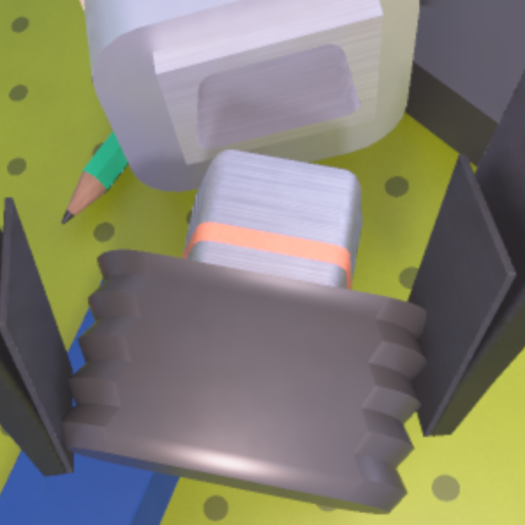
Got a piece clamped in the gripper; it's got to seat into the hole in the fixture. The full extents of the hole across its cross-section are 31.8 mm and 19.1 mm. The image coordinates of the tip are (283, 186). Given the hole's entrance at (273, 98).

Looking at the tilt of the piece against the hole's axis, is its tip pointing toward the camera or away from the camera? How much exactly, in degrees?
3 degrees toward
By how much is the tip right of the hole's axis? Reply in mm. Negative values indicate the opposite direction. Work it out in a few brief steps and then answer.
Tip at (283, 186), hole at (273, 98)
Gap along the axis ≈ 17.4 mm
Pushed straight in, it lands at (266, 107)
Its miss has a component of 8.6 px left
Scale that way ≈ 5.55 px/mm
Offset = 8.6 / 5.55 = 1.5 mm
Answer: -1.5
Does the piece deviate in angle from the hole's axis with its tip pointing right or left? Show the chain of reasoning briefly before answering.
Tip at (283, 186)
50 mm back along its center line: (229, 462)
If it were straight, that would be at (339, 458)
The difference has a component of 110.4 px left
At about 6.26 px/mm, that's 110.4 / 6.26 = 17.6 mm
Its back end leans asin(17.6 / 50) = 21° that way, so its tip points right
Answer: Right
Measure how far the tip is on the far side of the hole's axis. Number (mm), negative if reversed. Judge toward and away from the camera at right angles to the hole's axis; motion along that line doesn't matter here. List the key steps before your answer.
Tip at (283, 186), hole at (273, 98)
Gap along the axis ≈ 17.4 mm
Pushed straight in, it lands at (266, 107)
Its miss has a component of 6.5 px away from the camera
Scale that way ≈ 3.76 px/mm
Offset = 6.5 / 3.76 = 1.7 mm
Answer: 1.7
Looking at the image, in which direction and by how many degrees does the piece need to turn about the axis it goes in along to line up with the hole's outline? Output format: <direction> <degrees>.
counterclockwise 10
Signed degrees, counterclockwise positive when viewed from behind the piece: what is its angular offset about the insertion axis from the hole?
-10
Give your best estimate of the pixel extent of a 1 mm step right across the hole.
5.6
